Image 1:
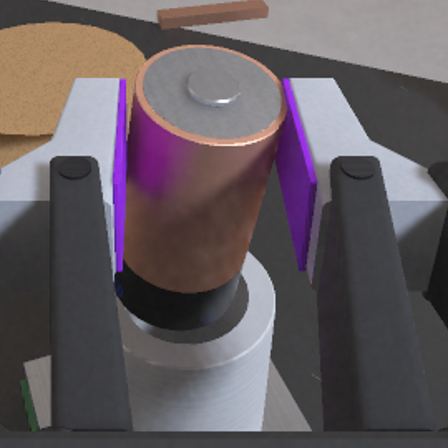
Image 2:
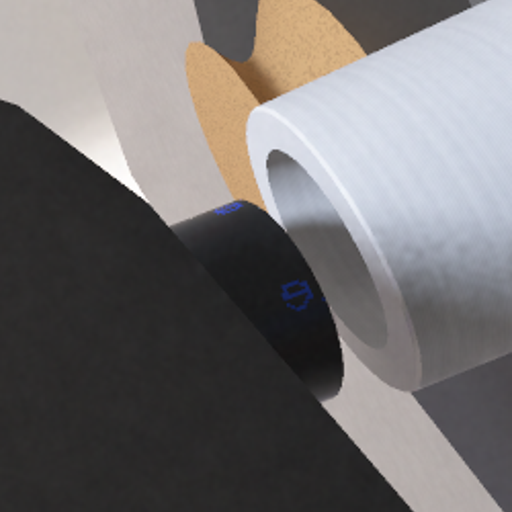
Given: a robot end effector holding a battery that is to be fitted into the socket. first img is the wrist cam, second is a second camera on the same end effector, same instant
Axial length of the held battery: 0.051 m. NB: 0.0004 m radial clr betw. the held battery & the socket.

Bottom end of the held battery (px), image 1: x=173, y=275
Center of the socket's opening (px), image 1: x=185, y=291
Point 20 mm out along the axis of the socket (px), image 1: x=187, y=221
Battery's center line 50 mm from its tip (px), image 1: x=212, y=89
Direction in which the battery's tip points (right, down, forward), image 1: [-0.11, 0.80, 0.59]
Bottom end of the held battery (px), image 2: x=281, y=297
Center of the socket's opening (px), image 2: x=322, y=248
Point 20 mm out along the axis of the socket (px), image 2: x=169, y=314
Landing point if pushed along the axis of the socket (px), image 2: x=337, y=273
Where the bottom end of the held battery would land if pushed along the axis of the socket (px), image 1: x=173, y=299
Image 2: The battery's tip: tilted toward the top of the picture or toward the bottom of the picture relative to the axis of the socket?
Down
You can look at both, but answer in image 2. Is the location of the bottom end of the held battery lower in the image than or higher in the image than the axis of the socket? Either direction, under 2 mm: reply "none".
Lower
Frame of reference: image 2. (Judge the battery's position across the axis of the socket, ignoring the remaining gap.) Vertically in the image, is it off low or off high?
Low
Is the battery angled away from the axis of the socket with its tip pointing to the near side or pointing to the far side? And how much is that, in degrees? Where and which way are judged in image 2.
Far side, 9°
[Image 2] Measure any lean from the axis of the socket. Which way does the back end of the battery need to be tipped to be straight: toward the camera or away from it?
The back end needs to be tipped away from the camera.
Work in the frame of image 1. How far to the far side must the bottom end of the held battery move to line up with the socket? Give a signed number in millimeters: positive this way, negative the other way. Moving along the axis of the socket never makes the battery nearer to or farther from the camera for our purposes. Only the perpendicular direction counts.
2.3
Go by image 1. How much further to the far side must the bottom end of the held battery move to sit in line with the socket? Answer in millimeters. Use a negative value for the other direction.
2.3
